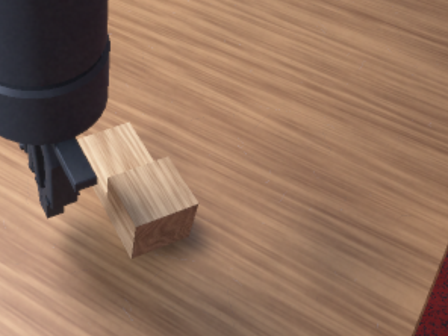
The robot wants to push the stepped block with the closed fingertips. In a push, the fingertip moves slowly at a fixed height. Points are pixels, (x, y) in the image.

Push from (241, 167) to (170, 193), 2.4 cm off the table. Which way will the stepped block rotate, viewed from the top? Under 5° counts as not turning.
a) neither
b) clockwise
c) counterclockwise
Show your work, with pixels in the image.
In the image, it goes mostly left.
The center of mass is at (137, 191). Projected to the push's height, it's at (138, 183).
The push's line passes below the center of mass.
Pushing left, below the center of mass, turns it clockwise.
Answer: b
